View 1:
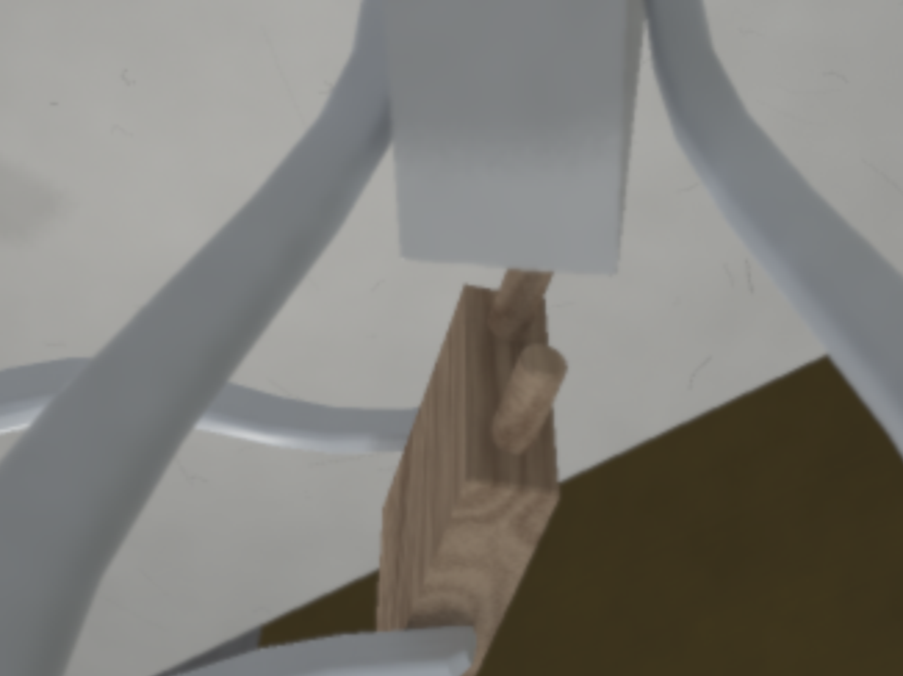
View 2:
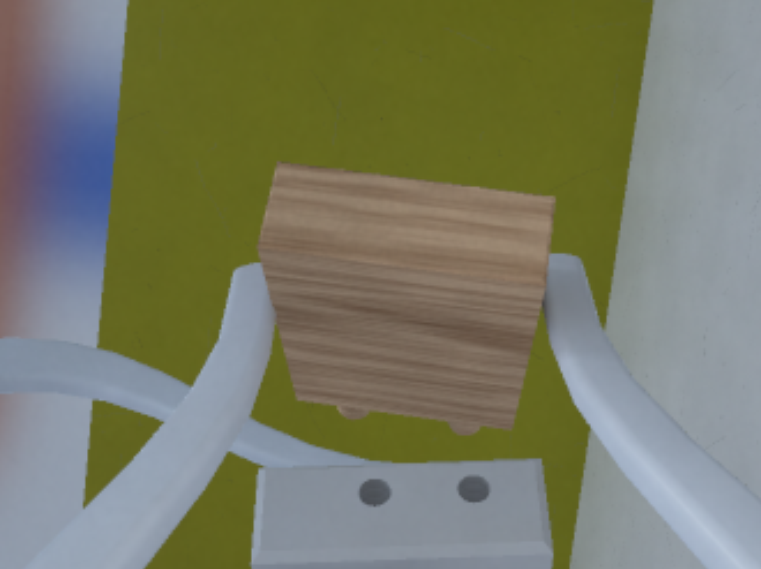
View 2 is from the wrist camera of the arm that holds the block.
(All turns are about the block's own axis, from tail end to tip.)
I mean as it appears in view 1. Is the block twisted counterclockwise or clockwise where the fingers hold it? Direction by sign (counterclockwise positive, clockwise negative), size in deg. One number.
10
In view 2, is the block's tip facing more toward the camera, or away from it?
Away
